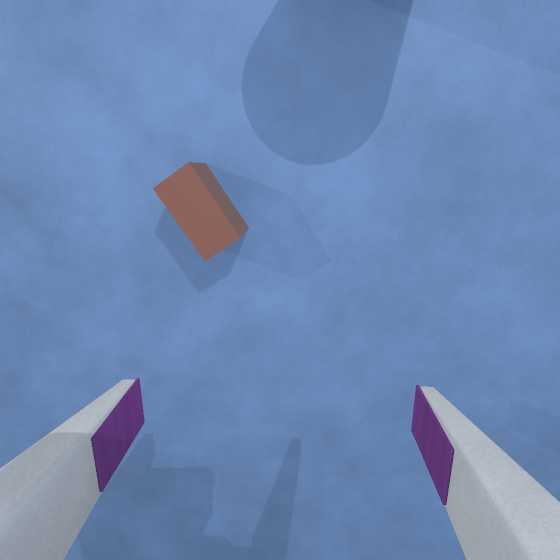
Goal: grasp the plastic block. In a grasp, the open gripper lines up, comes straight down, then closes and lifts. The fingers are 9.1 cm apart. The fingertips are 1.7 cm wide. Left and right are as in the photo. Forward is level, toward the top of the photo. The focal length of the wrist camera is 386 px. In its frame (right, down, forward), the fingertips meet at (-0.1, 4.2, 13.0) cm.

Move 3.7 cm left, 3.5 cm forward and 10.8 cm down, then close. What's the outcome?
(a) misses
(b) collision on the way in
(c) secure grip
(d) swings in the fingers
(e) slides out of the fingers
c

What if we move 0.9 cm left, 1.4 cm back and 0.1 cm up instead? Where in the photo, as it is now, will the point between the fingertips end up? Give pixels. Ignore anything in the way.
(248, 442)

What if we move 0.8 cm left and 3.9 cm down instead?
(261, 351)

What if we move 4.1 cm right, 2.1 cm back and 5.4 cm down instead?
(367, 377)

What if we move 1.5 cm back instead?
(275, 441)

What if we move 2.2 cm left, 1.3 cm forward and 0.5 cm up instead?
(204, 374)

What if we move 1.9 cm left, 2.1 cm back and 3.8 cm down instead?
(238, 393)
